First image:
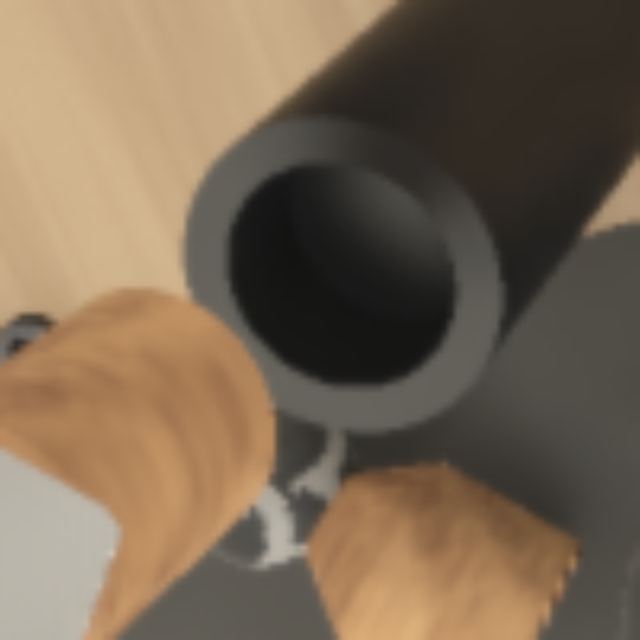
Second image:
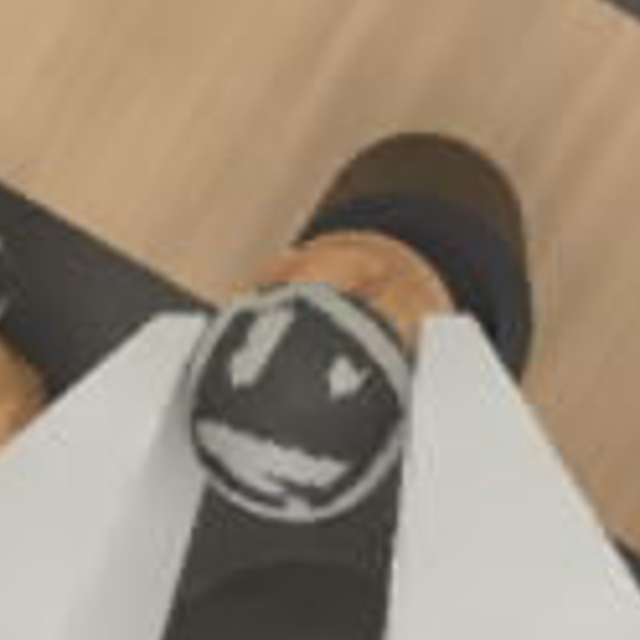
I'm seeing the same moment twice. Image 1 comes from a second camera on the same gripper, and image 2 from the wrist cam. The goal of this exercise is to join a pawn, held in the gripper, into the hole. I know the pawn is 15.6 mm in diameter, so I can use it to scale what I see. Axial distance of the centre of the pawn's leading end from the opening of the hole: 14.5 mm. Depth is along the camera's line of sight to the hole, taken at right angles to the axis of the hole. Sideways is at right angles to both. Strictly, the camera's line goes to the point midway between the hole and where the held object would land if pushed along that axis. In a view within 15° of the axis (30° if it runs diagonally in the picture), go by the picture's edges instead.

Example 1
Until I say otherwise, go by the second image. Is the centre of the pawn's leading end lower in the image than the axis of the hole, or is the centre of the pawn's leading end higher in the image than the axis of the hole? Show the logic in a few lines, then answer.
Leading end at [353, 334], hole at [400, 323]
Gap along the axis ≈ 14.5 mm
Pushed straight in, it lands at [367, 293]
Its miss has a component of 30.1 px up in the image
Scale that way ≈ 11.77 px/mm
Offset = 30.1 / 11.77 = 2.6 mm
Answer: higher
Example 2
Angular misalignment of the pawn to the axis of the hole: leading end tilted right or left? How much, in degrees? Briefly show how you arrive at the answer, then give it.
Leading end at [353, 334]
30 mm back along its center line: [293, 406]
If it were straight, that would be at [311, 457]
The difference has a component of 17.8 px left
At about 17.3 px/mm, that's 17.8 / 17.3 = 1.0 mm
Its tail end leans asin(1.0 / 30) = 2° that way, so its leading end points right
Answer: right, 2 deg
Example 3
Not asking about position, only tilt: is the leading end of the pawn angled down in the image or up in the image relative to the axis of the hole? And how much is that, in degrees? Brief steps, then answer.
Leading end at [353, 334]
30 mm back along its center line: [293, 406]
If it were straight, that would be at [311, 457]
The difference has a component of 50.2 px up in the image
At about 17.0 px/mm, that's 50.2 / 17.0 = 3.0 mm
Its tail end leans asin(3.0 / 30) = 6° that way, so its leading end points down in the image
Answer: down, 6 deg
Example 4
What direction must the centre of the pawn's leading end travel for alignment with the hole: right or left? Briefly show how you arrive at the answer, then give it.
Leading end at [353, 334], hole at [400, 323]
Gap along the axis ≈ 14.5 mm
Pushed straight in, it lands at [367, 293]
Its miss has a component of 33.3 px left
Scale that way ≈ 11.94 px/mm
Offset = 33.3 / 11.94 = 2.8 mm
Answer: right
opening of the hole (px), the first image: [340, 276]
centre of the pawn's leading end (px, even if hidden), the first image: [165, 407]
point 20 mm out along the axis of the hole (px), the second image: [385, 387]
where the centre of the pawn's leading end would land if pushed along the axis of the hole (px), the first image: [288, 280]
